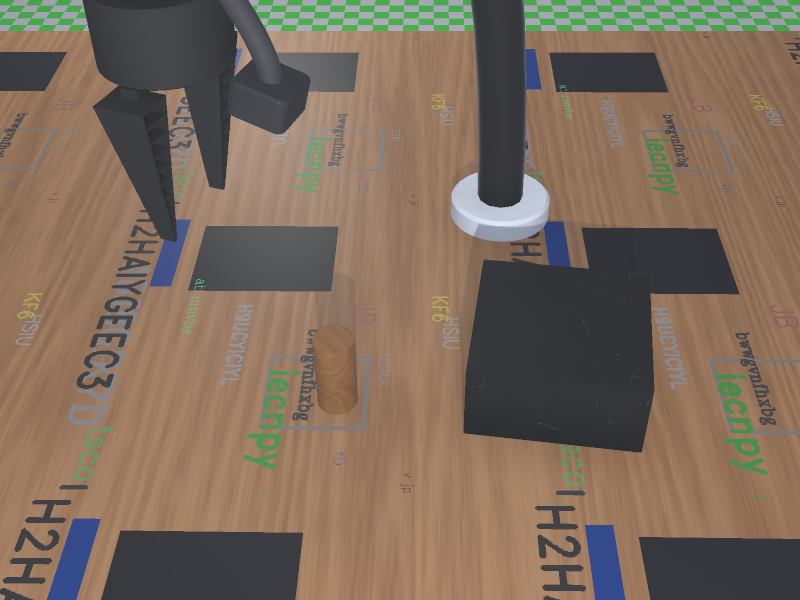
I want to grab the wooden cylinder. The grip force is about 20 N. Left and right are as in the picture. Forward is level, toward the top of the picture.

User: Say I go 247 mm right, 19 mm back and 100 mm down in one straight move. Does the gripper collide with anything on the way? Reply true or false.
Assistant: true
